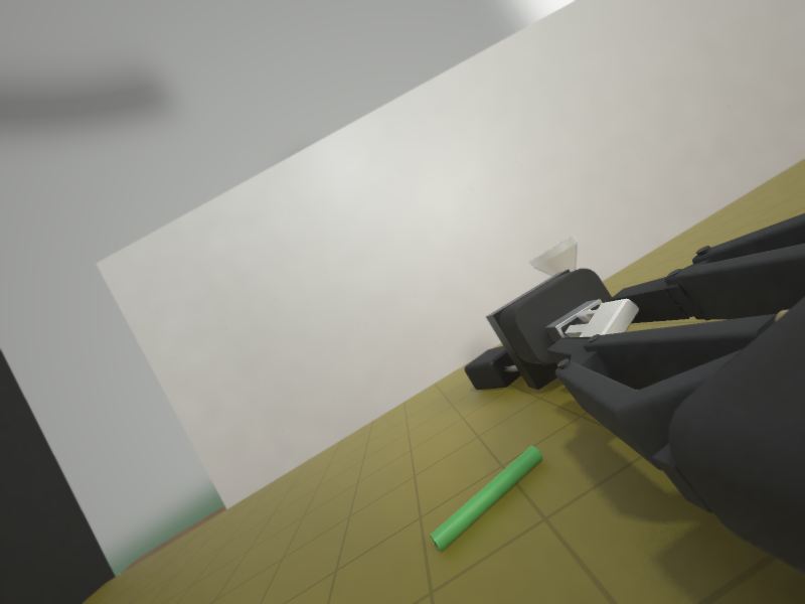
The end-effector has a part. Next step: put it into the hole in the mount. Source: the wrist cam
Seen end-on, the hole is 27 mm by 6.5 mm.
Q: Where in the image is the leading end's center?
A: (570, 332)
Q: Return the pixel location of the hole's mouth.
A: (583, 320)
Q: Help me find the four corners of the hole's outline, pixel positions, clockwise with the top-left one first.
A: (560, 328), (599, 303), (605, 313), (566, 338)
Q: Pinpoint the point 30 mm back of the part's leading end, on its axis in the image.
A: (606, 330)
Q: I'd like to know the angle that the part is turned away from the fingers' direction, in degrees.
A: 0°
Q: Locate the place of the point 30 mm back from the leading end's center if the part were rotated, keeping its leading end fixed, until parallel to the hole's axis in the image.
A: (607, 330)
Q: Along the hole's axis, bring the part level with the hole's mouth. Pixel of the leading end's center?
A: (569, 332)
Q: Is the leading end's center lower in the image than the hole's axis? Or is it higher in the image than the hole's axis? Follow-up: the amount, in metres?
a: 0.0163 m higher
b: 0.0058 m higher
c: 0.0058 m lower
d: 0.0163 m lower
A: c
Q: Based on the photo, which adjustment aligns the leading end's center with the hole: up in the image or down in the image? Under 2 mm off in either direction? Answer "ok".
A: up
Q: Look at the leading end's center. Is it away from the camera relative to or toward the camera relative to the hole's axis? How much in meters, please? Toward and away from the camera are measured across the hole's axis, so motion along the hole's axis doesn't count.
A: toward, 0.0082 m
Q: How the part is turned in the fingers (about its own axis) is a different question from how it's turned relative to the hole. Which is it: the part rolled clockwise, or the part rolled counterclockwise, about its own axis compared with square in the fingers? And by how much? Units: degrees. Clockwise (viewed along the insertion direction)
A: counterclockwise, 16°
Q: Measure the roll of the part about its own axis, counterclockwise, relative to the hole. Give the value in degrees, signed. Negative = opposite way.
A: 23
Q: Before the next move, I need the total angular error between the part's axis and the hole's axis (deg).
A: 1°
